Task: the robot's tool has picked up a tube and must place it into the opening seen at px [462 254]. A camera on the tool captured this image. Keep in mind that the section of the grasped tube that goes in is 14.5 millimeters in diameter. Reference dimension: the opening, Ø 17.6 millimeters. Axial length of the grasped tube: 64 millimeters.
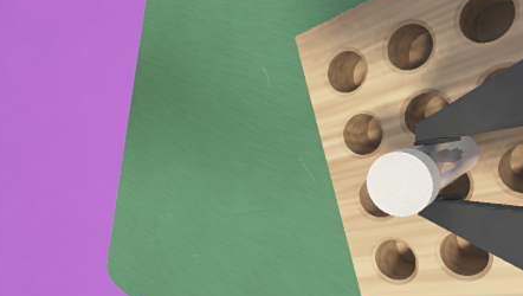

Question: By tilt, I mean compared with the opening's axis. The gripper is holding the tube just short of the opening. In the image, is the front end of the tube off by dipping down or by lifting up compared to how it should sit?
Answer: up

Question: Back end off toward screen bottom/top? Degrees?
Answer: Toward screen bottom, 2°

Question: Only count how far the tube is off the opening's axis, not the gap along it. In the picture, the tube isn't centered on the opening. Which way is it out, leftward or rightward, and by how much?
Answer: Leftward, 4.6 mm

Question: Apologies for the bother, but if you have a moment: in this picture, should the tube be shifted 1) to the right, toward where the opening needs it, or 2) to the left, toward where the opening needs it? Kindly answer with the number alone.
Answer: 1

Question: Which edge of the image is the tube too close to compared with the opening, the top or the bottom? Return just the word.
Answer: top

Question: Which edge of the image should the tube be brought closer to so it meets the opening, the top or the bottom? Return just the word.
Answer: bottom
